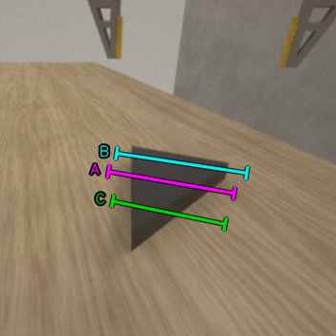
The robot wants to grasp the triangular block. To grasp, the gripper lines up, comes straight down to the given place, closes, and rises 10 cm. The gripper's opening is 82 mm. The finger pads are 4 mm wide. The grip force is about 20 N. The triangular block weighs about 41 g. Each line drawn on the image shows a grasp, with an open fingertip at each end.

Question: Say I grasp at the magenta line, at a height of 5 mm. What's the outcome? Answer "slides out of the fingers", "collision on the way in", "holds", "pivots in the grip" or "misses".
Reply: holds
